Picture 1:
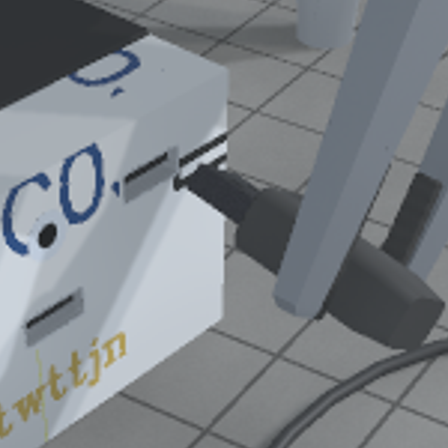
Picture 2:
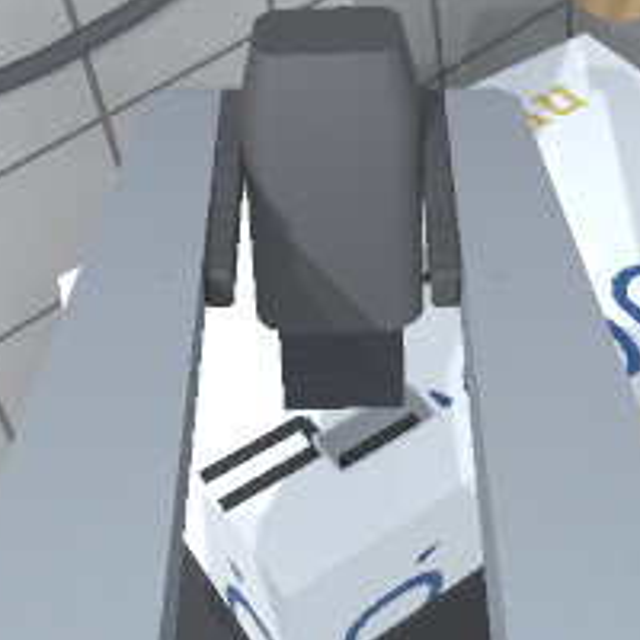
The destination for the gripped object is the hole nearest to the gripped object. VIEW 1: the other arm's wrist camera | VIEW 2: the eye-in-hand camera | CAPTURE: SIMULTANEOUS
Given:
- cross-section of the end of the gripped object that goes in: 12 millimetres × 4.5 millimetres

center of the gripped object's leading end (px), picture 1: (211, 180)
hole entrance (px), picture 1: (151, 174)
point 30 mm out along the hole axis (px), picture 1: (301, 249)
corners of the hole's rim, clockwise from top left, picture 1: (123, 176), (177, 145), (177, 172), (124, 203)
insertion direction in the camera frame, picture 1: [-0.76, -0.48, 0.43]
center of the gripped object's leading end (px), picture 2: (344, 394)
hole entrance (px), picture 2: (375, 426)
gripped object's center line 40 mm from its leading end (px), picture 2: (327, 44)
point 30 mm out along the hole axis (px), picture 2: (380, 217)
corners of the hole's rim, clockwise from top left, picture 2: (314, 438), (408, 384), (435, 414), (340, 471)
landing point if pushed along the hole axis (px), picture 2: (344, 450)
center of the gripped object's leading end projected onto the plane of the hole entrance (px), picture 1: (170, 160)
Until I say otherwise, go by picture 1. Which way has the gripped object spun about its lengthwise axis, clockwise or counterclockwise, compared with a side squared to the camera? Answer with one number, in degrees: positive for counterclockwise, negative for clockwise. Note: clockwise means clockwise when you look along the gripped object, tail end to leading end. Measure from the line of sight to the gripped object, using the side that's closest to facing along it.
9
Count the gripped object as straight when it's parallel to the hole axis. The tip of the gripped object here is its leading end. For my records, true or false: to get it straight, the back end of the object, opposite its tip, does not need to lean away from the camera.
True
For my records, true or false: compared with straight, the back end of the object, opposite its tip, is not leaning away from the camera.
False
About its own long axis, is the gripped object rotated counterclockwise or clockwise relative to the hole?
clockwise
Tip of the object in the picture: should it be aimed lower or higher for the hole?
lower
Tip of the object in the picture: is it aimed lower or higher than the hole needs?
higher
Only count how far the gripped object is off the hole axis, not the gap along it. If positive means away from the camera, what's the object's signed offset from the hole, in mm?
+3.1 mm
